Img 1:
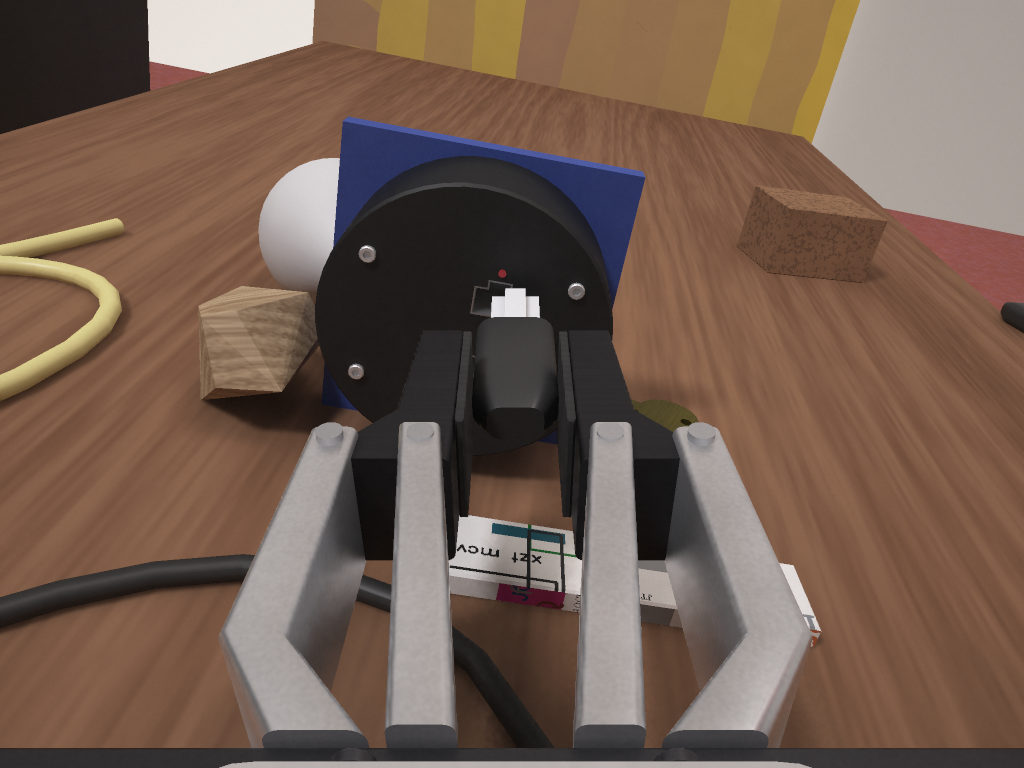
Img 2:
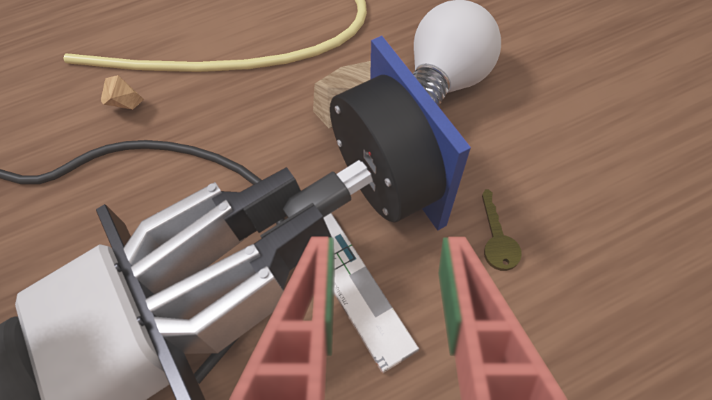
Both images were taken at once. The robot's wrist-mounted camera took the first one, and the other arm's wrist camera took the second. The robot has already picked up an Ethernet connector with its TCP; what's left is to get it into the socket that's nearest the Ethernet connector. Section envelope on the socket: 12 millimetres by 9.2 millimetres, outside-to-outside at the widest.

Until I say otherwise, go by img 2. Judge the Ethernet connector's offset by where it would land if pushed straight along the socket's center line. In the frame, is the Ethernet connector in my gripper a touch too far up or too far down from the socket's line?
down
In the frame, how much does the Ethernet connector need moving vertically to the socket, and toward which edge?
3 mm, toward the top edge
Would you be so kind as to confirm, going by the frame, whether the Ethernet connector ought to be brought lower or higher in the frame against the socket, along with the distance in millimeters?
Higher, 3 mm
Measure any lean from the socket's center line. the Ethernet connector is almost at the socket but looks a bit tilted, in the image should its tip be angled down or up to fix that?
its tip should be angled down.
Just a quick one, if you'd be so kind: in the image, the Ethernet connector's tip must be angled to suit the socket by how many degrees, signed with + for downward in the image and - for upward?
+5°
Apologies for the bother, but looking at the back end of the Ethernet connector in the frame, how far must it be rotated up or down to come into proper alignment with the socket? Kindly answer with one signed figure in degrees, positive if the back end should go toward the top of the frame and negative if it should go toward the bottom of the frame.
+5°
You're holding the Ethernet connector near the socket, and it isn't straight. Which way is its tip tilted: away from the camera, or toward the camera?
toward
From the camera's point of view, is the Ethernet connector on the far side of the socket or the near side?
The near side
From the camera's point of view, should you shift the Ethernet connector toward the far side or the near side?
The far side
